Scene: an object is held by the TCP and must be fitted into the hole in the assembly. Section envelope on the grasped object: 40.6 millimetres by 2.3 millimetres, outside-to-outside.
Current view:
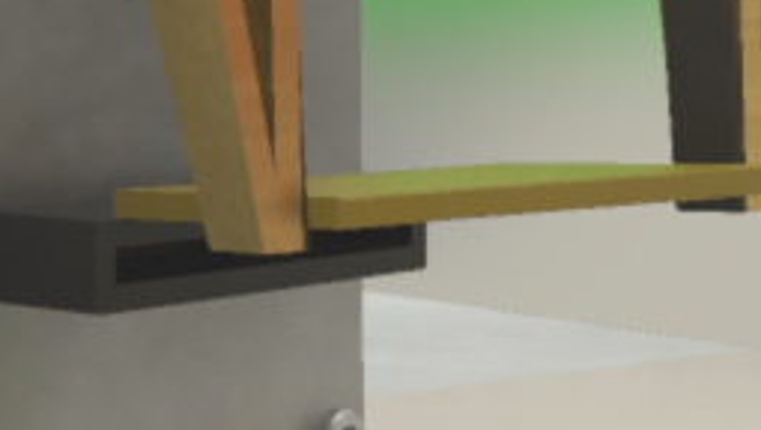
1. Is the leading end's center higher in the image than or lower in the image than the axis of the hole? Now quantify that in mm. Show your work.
Leading end at [318, 188], hole at [273, 247]
Gap along the axis ≈ 7.1 mm
Pushed straight in, it lands at [256, 184]
Its miss has a component of 61.1 px up in the image
Scale that way ≈ 11.24 px/mm
Offset = 61.1 / 11.24 = 5.4 mm
Final answer: higher, 5.4 mm

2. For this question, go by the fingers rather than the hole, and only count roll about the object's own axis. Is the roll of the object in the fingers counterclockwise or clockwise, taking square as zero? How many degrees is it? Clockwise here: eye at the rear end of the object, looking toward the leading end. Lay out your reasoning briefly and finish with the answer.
Across its leading end, its midline runs from [318, 175] to [319, 201]
Square in the fingers, that would run from [318, 175] to [319, 201]
So it's rolled about 0°
Final answer: 0°

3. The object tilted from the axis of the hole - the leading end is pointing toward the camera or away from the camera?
away

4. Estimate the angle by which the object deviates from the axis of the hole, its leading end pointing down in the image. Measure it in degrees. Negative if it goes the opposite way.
+1

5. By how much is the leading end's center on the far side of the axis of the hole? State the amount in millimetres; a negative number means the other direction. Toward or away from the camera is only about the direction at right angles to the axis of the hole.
-2.9

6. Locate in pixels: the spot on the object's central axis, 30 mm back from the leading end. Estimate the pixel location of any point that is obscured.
[524, 194]

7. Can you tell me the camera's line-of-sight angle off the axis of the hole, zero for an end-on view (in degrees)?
50°

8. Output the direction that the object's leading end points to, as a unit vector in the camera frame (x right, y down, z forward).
[-0.46, 0.10, 0.88]

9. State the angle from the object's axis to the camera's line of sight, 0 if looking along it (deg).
32°

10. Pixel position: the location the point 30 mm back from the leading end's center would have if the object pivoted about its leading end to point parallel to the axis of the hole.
[613, 209]
